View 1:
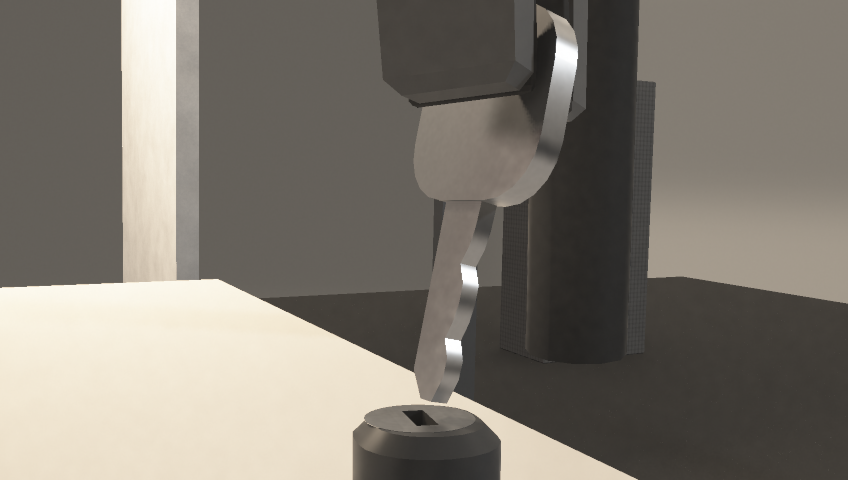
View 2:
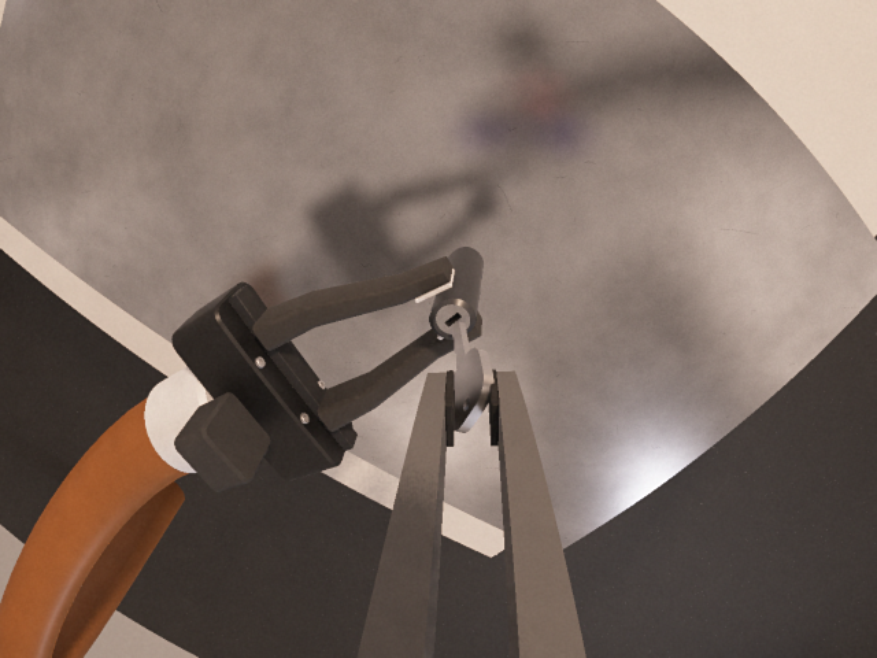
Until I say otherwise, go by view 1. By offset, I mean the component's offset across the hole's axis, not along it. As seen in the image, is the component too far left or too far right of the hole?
Too far right
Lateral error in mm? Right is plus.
1.6 mm
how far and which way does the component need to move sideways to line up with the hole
1.6 mm left
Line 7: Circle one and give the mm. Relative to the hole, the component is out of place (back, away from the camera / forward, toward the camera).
Back, away from the camera, 1.0 mm
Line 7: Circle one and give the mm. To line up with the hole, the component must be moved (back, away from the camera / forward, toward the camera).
Forward, toward the camera, 1.0 mm
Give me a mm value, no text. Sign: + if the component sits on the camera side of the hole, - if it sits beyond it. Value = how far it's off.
-1.0
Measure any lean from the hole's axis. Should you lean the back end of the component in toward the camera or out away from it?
toward
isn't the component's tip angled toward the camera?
yes
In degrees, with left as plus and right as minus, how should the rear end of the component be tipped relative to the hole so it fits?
+10°
